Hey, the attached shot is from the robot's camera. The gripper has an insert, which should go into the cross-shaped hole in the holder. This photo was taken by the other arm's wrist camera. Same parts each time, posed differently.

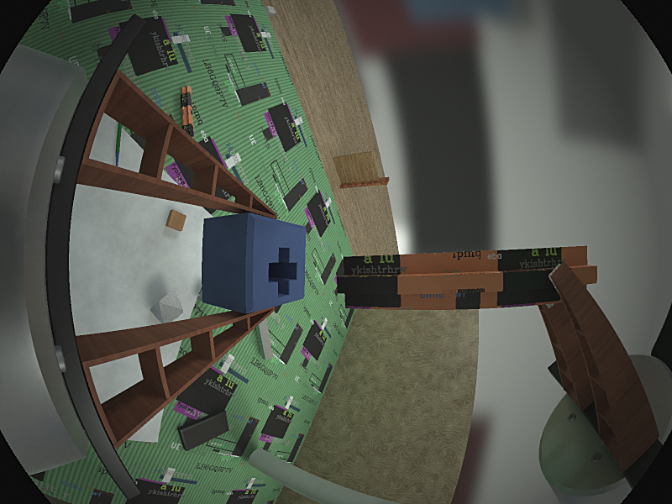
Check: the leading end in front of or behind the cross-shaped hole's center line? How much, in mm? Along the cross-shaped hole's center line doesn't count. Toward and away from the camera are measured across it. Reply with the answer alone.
In front, 3 mm

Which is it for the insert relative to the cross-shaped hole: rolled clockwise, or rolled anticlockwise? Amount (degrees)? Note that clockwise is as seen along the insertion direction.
Anticlockwise, 1.7 degrees

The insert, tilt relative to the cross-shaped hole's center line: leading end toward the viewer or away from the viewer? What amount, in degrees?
Away, 1.3 degrees

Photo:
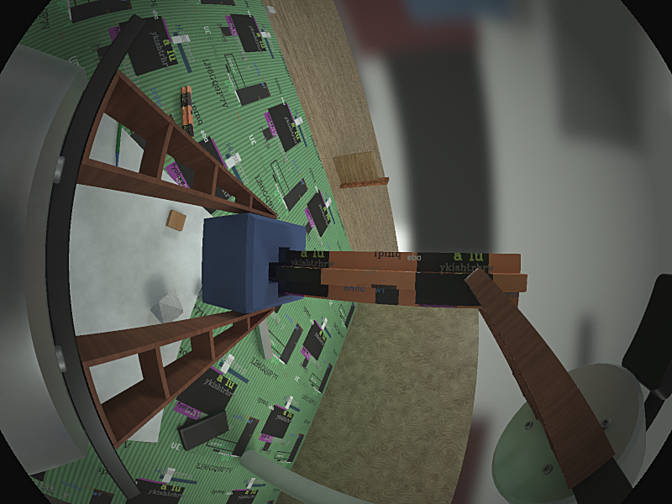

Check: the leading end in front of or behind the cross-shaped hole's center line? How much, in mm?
0 mm

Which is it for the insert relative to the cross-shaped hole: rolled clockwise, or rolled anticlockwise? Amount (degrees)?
0.0 degrees

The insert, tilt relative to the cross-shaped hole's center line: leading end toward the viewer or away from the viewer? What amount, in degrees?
0.0 degrees

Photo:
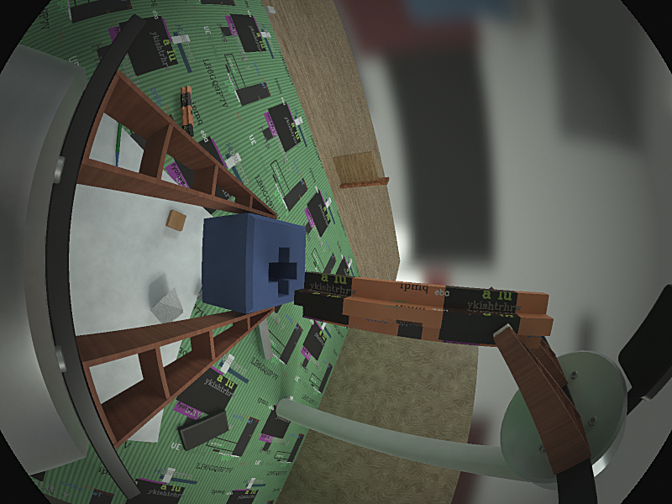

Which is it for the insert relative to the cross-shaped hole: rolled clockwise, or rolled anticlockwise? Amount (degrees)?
Anticlockwise, 0.4 degrees

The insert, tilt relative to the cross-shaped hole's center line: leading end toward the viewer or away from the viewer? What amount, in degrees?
Away, 2.3 degrees

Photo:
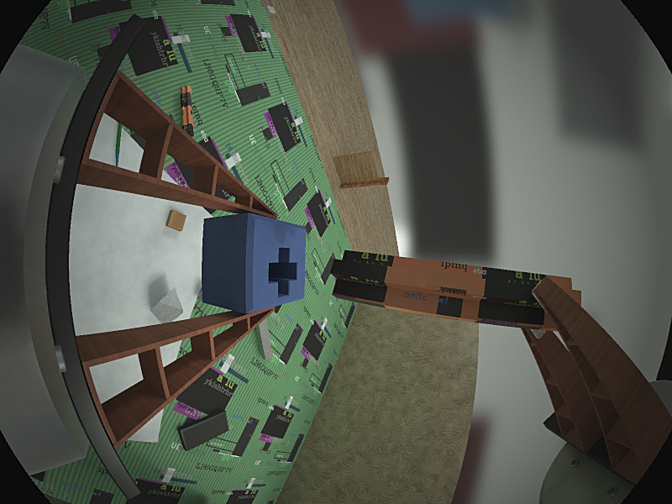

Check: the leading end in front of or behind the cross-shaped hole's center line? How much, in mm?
Behind, 2 mm

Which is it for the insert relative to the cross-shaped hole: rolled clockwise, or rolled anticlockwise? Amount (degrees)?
Clockwise, 21.9 degrees

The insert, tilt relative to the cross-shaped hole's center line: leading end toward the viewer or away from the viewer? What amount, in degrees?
Away, 2.9 degrees

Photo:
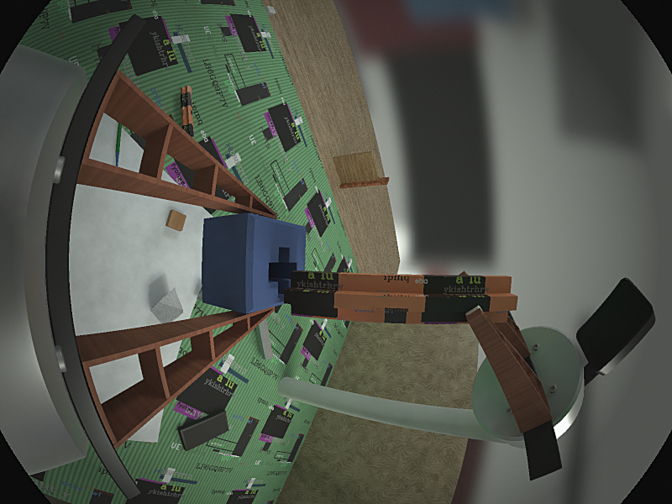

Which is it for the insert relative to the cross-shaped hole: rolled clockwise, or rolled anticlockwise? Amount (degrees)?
Anticlockwise, 2.2 degrees

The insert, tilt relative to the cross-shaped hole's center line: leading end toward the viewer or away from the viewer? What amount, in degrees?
Toward, 9.6 degrees

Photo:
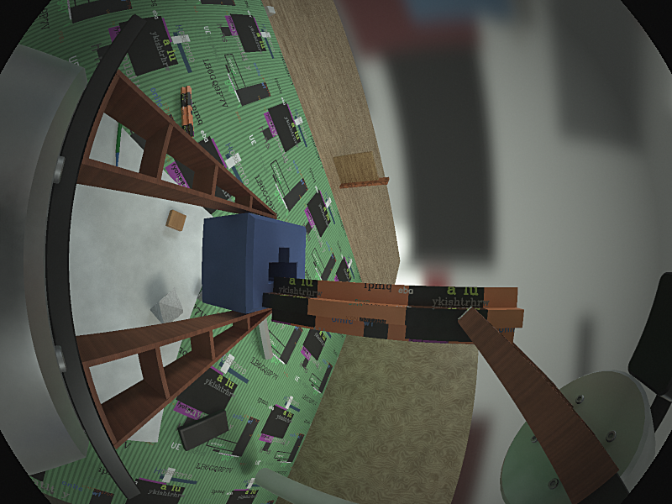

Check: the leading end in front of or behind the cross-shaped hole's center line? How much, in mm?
In front, 4 mm

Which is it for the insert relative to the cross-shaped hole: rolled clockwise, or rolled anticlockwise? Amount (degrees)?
Clockwise, 5.8 degrees

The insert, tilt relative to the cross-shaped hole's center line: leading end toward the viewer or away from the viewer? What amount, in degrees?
Toward, 0.8 degrees

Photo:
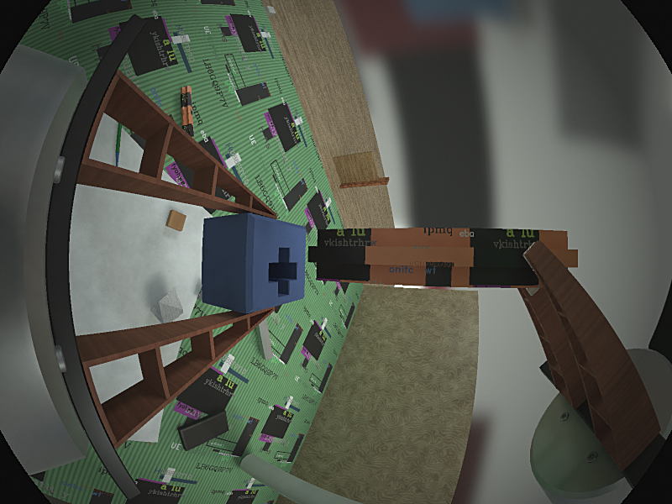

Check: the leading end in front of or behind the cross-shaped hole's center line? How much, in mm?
In front, 6 mm

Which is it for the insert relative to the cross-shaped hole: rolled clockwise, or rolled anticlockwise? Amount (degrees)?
Clockwise, 0.9 degrees

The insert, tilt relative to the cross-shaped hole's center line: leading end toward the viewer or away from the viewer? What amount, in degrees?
0.0 degrees

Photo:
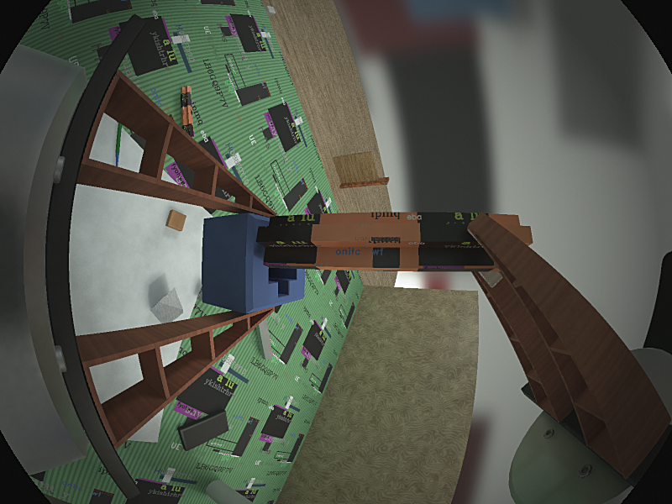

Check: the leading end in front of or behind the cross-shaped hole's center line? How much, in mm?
In front, 15 mm

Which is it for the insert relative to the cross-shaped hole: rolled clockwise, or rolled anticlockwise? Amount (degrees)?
Clockwise, 13.2 degrees

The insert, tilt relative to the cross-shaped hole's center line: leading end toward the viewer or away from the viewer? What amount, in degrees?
Toward, 8.4 degrees
